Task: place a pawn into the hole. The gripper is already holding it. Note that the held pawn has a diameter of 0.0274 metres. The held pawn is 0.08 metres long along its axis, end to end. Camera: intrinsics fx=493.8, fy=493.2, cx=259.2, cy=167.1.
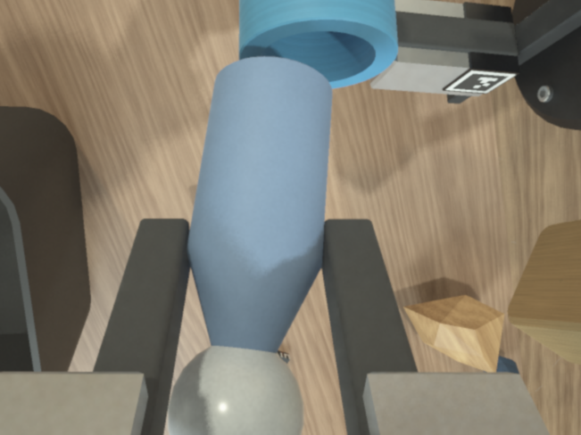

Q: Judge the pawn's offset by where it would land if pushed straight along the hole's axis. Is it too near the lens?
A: Yes
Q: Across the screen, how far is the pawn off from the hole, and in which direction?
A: 10.4 mm to the left
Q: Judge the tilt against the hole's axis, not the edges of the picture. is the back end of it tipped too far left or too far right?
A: left
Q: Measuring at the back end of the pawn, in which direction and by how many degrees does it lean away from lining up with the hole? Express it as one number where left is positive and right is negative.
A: +6°
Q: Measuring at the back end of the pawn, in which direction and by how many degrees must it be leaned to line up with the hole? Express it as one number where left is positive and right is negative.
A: -6°
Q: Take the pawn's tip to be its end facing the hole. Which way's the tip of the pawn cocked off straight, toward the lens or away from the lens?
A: Away
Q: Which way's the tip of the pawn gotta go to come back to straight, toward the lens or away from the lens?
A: Toward
